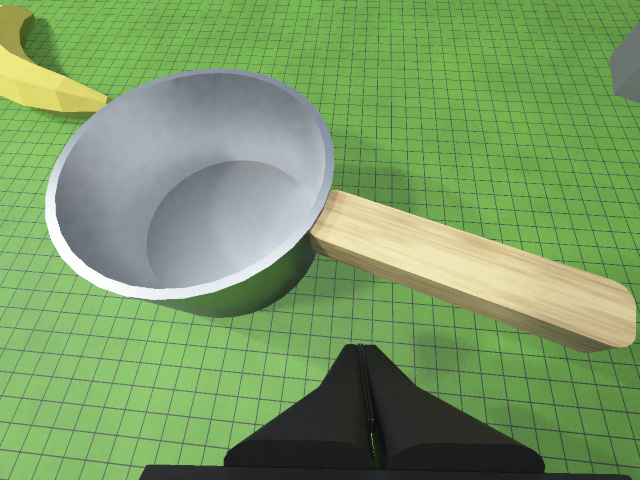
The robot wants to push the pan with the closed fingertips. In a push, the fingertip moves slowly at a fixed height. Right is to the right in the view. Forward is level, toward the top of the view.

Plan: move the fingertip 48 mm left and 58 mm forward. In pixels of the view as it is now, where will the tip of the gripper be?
[236, 203]

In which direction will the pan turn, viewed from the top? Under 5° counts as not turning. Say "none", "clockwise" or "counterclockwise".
none
